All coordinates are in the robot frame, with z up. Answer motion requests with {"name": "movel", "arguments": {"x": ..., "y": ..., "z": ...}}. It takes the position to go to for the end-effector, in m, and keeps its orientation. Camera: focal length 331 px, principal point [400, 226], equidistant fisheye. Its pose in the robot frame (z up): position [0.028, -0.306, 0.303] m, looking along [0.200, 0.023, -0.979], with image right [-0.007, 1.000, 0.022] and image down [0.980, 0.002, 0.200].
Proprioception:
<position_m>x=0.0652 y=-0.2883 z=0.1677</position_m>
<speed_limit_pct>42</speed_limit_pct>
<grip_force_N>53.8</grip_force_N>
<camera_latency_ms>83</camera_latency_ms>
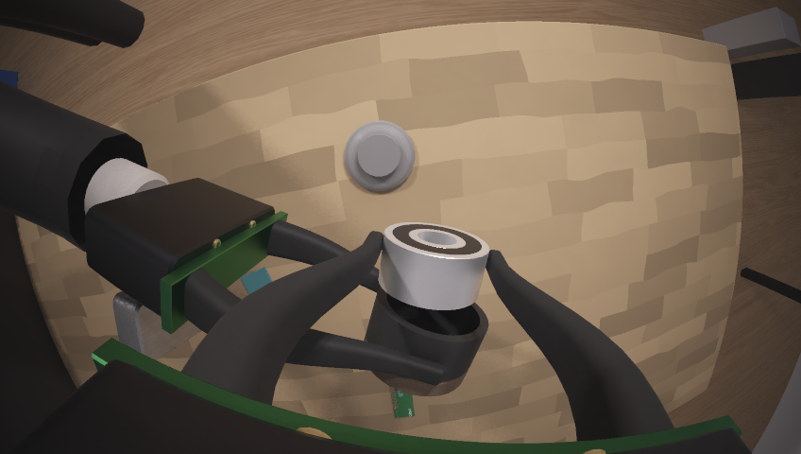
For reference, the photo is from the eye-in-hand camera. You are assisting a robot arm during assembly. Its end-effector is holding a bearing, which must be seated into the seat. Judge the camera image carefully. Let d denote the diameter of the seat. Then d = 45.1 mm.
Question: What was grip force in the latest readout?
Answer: 53.8 N

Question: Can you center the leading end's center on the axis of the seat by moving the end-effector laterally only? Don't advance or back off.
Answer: {"name": "movel", "arguments": {"x": 0.0666, "y": -0.2822, "z": 0.1652}}
